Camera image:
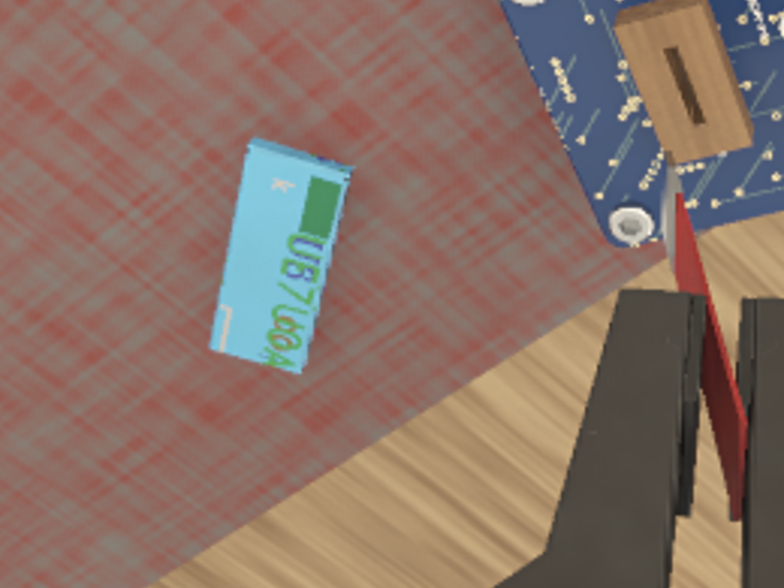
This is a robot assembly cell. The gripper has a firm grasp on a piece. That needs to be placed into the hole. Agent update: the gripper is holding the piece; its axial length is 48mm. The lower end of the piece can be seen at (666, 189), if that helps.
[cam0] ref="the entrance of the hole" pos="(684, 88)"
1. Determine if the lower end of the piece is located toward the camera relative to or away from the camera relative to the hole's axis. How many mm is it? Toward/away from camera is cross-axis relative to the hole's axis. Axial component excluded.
Away, 9.5 mm
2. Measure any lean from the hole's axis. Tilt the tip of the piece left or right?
Right
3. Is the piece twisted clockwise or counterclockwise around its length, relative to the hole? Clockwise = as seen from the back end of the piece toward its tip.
Clockwise
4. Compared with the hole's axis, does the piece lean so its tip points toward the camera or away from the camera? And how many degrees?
Away, 6°
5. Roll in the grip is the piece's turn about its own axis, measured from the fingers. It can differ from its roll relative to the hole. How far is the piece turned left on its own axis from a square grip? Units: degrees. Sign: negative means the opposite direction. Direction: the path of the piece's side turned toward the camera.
1
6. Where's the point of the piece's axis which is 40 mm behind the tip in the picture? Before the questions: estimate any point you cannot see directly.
(724, 410)
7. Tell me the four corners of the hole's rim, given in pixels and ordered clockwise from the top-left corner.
(662, 50), (676, 47), (705, 124), (692, 127)
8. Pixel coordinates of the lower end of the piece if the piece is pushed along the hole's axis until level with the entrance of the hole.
(673, 146)
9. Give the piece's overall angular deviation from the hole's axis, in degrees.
14°
